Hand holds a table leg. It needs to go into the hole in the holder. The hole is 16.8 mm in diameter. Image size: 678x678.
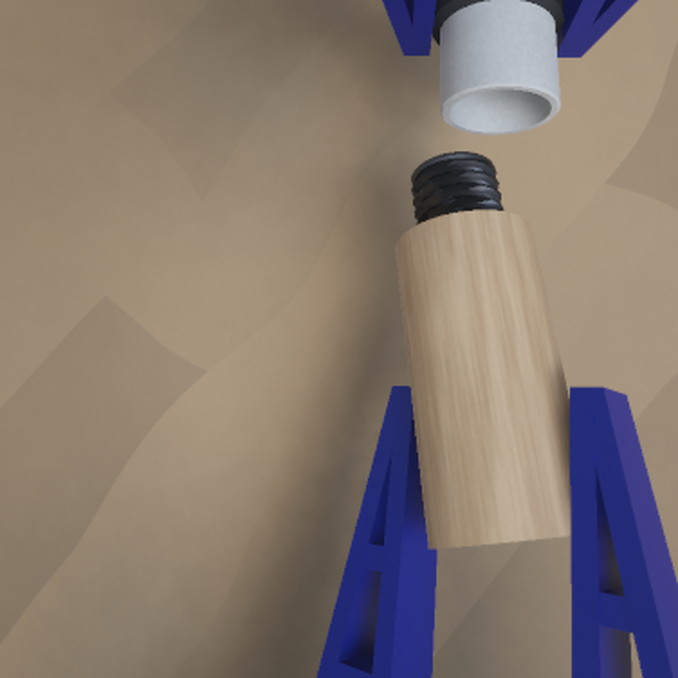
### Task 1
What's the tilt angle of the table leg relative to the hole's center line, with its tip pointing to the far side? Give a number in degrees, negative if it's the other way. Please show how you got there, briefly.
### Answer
If it were straight, the table leg would be seen about 71° from end-on
It's seen about 60° from end-on
Its tail end leans 71 - 60 = 11° to the near side, so its tip points to the far side
So: 11
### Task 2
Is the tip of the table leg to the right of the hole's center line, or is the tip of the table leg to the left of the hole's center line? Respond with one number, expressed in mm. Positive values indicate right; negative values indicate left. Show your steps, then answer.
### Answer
Tip at (452, 173), hole at (499, 112)
Gap along the axis ≈ 6.1 mm
Pushed straight in, it lands at (451, 141)
Its miss has a component of 48.3 px left
Scale that way ≈ 5.72 px/mm
Offset = 48.3 / 5.72 = 8.4 mm
So: -8.4
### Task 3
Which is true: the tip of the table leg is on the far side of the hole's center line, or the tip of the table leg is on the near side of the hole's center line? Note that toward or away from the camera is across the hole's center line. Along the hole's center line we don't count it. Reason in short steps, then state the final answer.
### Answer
Tip at (452, 173), hole at (499, 112)
Gap along the axis ≈ 6.1 mm
Pushed straight in, it lands at (451, 141)
Its miss has a component of 27.1 px to the far side
Scale that way ≈ 2.27 px/mm
Offset = 27.1 / 2.27 = 11.9 mm
So: Far side
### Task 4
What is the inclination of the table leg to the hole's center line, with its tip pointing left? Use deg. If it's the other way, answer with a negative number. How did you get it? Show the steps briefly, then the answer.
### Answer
Tip at (452, 173)
50 mm back along its center line: (499, 463)
If it were straight, that would be at (456, 464)
The difference has a component of 43.5 px right
At about 6.53 px/mm, that's 43.5 / 6.53 = 6.7 mm
Its tail end leans asin(6.7 / 50) = 8° that way, so its tip points left
So: 8
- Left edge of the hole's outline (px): (449, 115)
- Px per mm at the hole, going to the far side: 2.5
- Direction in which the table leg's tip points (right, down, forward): [-0.09, -0.88, 0.46]
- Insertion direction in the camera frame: [0.02, -0.96, 0.28]
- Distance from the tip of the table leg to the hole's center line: 14.7 mm
